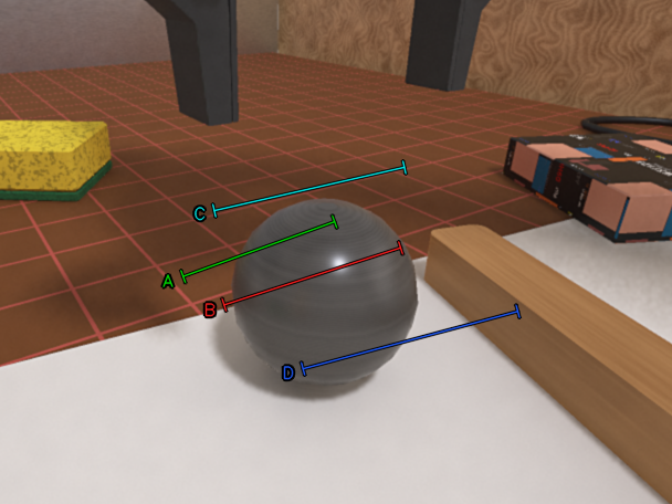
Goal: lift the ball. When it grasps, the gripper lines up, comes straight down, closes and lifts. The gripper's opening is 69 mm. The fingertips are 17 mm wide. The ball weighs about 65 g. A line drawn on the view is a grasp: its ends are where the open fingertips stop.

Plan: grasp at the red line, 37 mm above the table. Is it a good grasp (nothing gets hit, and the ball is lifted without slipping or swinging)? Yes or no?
Yes
